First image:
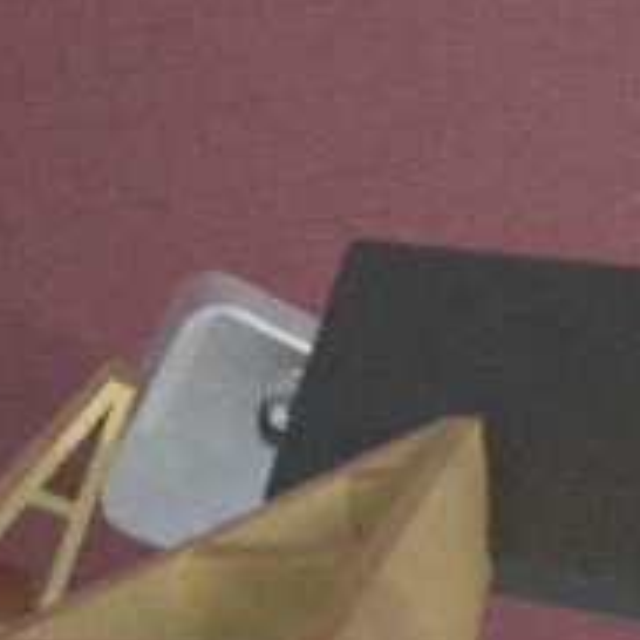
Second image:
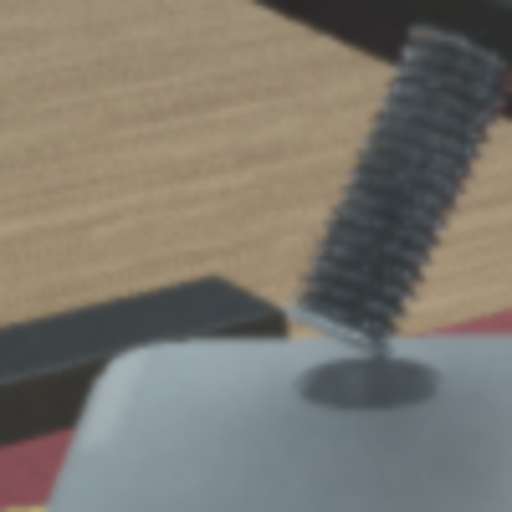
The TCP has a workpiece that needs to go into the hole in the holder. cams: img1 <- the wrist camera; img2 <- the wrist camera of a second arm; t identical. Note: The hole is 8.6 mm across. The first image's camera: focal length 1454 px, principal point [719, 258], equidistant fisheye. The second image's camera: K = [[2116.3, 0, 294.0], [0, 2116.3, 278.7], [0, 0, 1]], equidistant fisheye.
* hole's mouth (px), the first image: [291, 421]
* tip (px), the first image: [289, 399]
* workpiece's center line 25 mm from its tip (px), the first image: [427, 422]
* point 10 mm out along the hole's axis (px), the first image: [300, 445]
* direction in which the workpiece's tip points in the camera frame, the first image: [-0.83, -0.04, 0.56]
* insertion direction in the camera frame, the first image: [-0.38, -0.19, 0.91]
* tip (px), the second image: [335, 336]
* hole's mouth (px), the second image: [368, 382]
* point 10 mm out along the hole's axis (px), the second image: [364, 233]
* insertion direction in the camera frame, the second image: [0.04, 0.95, 0.30]
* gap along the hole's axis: 2.2 mm
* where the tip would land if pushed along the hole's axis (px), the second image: [336, 368]
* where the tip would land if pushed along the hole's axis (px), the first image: [287, 394]
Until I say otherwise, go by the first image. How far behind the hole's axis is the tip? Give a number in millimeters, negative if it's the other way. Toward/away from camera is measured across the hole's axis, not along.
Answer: -3.5
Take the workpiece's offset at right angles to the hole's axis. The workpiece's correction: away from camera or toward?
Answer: Away from the camera.
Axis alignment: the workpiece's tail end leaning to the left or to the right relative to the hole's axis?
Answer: right
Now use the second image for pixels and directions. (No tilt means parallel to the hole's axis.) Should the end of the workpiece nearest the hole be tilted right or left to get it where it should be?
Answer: right
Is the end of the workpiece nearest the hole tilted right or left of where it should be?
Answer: left
